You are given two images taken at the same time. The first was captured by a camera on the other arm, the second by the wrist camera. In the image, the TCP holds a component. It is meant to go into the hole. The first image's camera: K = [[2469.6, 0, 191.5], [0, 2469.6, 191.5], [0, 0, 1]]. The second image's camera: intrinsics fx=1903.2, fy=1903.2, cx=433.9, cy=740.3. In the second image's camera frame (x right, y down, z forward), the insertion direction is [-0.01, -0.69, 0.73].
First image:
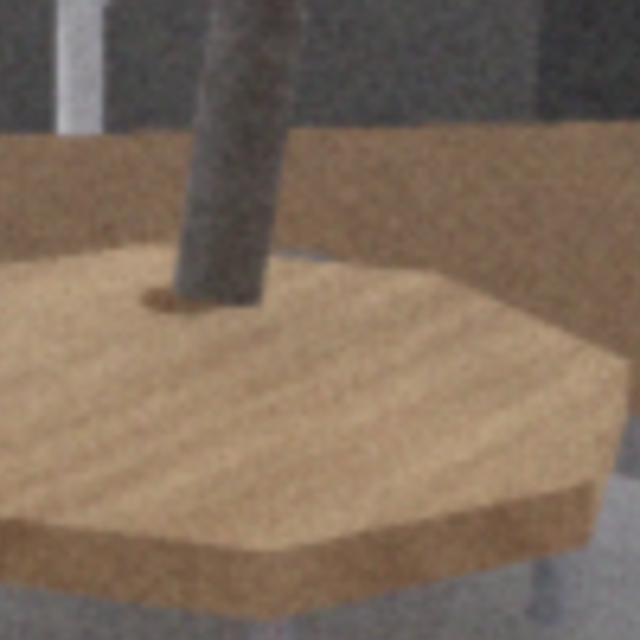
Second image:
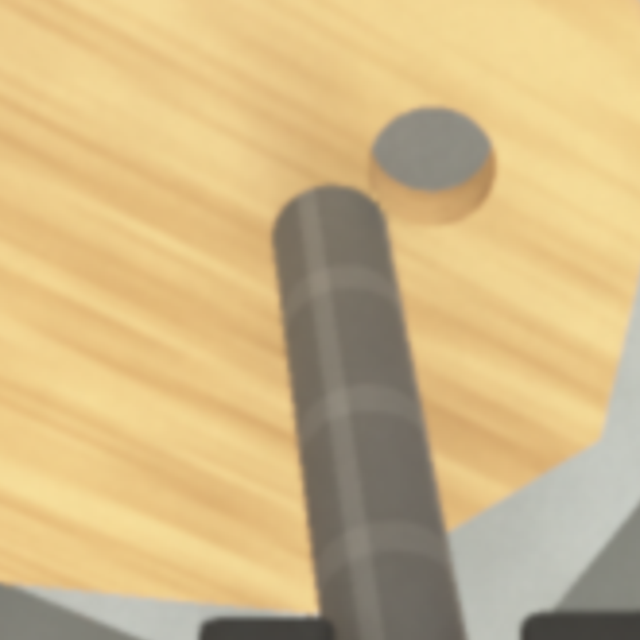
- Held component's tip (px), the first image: [216, 295]
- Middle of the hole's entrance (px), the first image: [186, 300]
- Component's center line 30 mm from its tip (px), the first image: [254, 40]
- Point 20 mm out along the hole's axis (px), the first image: [190, 138]
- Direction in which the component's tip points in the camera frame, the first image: [-0.14, 0.98, 0.16]
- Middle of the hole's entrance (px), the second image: [432, 167]
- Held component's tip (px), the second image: [330, 235]
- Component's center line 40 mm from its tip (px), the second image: [378, 539]
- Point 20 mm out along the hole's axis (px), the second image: [435, 281]
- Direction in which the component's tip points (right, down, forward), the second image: [-0.13, -0.76, 0.64]
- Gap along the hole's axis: 3.8 mm
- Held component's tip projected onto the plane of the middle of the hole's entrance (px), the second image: [331, 215]
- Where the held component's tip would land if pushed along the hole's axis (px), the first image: [215, 326]

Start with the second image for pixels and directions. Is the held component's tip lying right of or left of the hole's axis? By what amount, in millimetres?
Left, 9.2 mm

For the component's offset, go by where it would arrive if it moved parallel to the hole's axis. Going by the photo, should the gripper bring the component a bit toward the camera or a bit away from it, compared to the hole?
A bit toward the camera, 4.9 mm.

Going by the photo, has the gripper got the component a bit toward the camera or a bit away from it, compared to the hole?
A bit away from the camera, 4.9 mm.

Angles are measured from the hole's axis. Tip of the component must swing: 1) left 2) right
2

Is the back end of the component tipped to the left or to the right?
right

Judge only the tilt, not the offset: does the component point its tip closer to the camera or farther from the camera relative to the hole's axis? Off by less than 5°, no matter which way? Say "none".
Closer

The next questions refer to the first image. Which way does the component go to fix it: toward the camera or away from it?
Away from the camera, 9.8 mm.

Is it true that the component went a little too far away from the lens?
No

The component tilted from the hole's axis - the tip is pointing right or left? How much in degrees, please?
Left, 7°

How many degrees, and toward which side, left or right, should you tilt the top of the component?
7 degrees, left
